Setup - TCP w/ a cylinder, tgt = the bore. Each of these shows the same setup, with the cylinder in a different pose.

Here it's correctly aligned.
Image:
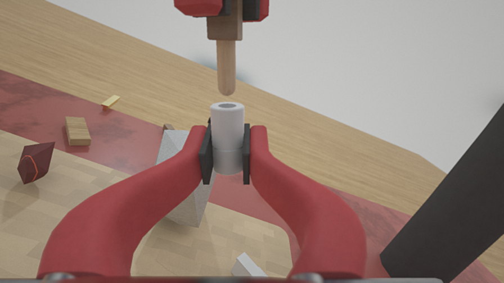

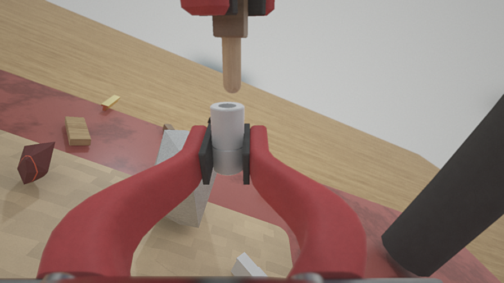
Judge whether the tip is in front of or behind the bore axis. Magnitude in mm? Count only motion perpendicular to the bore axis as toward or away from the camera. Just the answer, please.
0.0 mm

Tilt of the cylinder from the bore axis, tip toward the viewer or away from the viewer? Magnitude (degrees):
0 degrees
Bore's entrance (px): (227, 105)
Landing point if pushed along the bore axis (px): (232, 105)
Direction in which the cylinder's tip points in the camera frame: [-0.01, 0.92, 0.40]
